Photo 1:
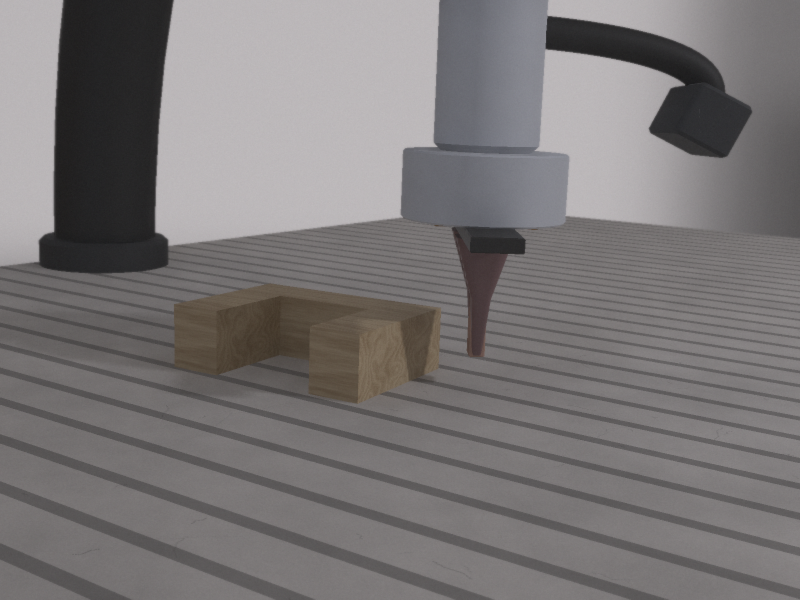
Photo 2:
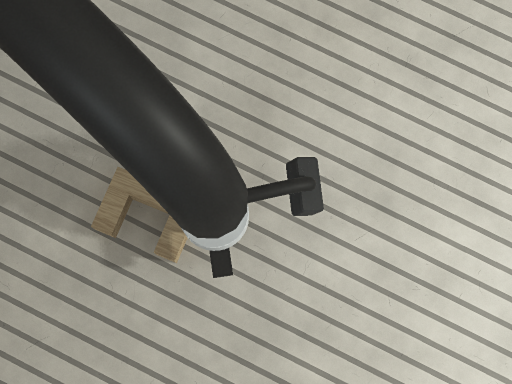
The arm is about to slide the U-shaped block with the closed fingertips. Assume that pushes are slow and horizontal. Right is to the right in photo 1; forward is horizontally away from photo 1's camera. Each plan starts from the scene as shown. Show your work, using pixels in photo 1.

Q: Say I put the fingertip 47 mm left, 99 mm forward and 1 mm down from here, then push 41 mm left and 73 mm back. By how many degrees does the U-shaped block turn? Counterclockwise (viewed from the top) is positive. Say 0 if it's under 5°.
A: Center of mass: (316, 334)
Path: (374, 308) to (281, 336)
Looking along the push, its line passes 15 mm right of the center of mass.
Pushing on the right turns it counterclockwise.
Answer: 30

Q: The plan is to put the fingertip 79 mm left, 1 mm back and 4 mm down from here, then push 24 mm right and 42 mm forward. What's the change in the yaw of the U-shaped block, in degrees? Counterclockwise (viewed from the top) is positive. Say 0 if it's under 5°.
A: Center of mass: (316, 334)
Path: (295, 356) to (355, 336)
Looking along the push, its line passes 7 mm right of the center of mass.
Pushing on the right turns it counterclockwise.
Answer: 11

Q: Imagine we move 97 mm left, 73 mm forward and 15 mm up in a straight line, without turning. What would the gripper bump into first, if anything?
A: Path of the gripper's tip: (475, 354) to (274, 283)
Height above the table: 14 mm to 29 mm
After 19 mm, a finger hits the U-shaped block at (432, 310).
Answer: The U-shaped block

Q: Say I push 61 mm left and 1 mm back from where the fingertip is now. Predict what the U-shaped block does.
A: Center of mass: (316, 334)
Path: (475, 354) to (336, 349)
Looking along the push, its line passes 26 mm left of the center of mass.
Pushing on the left turns it clockwise.
Answer: It slides, and turns clockwise by about 15° (seen from above).

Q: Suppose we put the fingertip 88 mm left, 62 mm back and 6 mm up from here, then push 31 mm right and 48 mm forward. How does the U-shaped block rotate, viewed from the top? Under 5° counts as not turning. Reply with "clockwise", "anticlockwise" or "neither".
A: Center of mass: (316, 334)
Path: (255, 370) to (342, 344)
Looking along the push, its line passes 33 mm right of the center of mass.
Pushing on the right turns it counterclockwise.
Answer: anticlockwise
